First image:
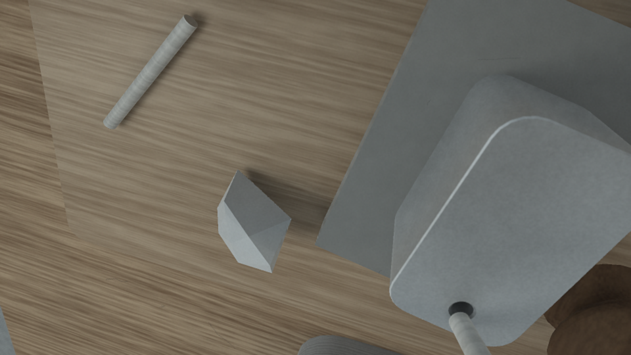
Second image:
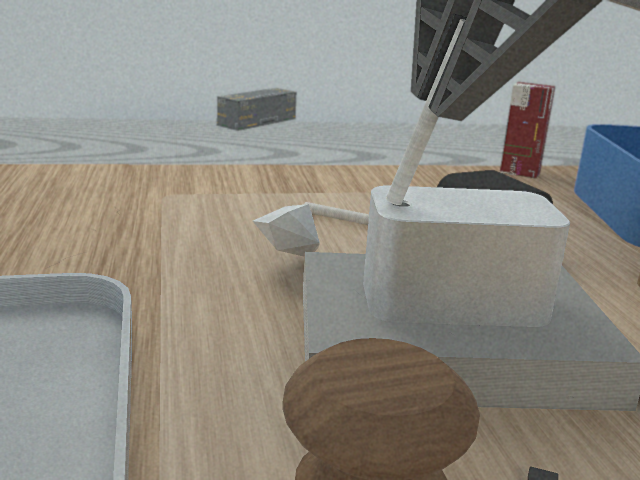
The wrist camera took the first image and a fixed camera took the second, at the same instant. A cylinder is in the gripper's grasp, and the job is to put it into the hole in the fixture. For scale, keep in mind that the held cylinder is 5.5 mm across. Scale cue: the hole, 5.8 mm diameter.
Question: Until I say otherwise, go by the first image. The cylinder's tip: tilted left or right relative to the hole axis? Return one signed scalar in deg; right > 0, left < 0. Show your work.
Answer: Tip at (459,320)
10 mm back along its center line: (473,347)
If it were straight, that would be at (463,352)
The difference has a component of 11.5 px right
At about 4.37 px/mm, that's 11.5 / 4.37 = 2.6 mm
Its back end leans asin(2.6 / 10) = 15° that way, so its tip points left
Final answer: -15

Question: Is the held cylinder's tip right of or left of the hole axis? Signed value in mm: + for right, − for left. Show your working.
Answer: Tip at (459,320), hole at (462,311)
Gap along the axis ≈ 1.0 mm
Pushed straight in, it lands at (458,318)
Its miss has a component of 4.3 px left
Scale that way ≈ 3.96 px/mm
Offset = 4.3 / 3.96 = 1.1 mm
Final answer: -1.1

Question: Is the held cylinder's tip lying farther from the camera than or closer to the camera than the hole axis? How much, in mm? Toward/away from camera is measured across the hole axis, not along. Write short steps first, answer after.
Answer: The first image: tip at (459,320), hole at (462,311)
The second image: tip at (393,200), hole at (401,203)
Let g be the gap along the axis, d the offset away from the first image's camera, and s the offset to the right in the first image
s ≈ -1.1 mm
In the first image it looks 2.4 mm out along the axis: 0.72 g + 0.69 d = 2.4
In the second image it looks 0.6 mm out along the axis: 0.95 g - 0.22 d - 0.22 s = 0.6
Solving: g = 1.0 mm, d = 2.5 mm
Final answer: Farther, 2.5 mm

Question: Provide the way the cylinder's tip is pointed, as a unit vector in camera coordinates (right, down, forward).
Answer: [-0.01, -0.30, 0.95]

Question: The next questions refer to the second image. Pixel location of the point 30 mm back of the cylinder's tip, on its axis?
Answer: (428,117)

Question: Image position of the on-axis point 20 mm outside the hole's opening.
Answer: (407,143)

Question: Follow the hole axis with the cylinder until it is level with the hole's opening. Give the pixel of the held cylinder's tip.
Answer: (393,203)

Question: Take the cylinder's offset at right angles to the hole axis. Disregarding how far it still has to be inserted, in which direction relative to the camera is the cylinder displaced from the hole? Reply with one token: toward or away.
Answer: toward
